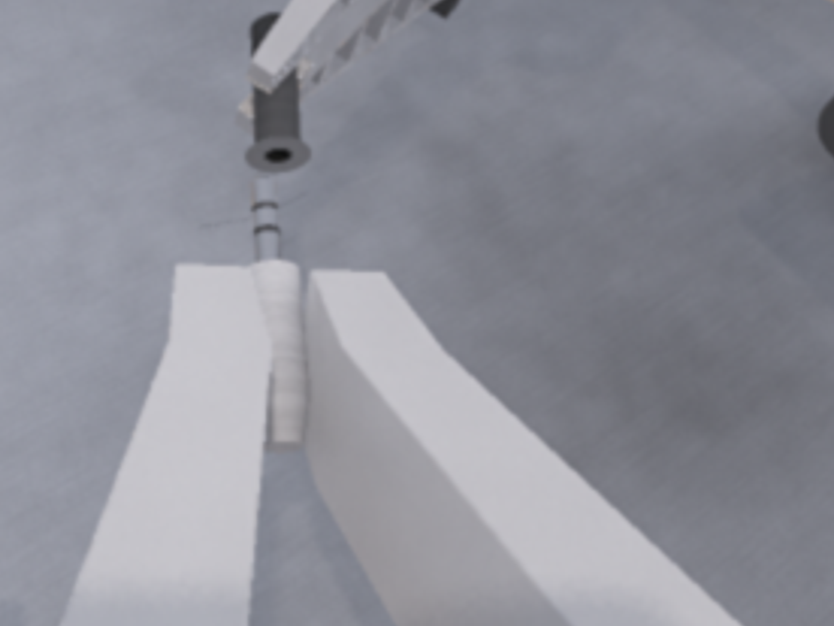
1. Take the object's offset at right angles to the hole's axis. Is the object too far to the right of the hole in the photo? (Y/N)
N
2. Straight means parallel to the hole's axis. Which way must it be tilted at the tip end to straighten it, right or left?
right
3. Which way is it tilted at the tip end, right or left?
left
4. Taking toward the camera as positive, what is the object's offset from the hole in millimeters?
7 mm
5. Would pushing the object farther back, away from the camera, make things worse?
No
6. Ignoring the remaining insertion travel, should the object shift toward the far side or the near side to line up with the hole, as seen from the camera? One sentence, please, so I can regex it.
It should shift toward the far side.
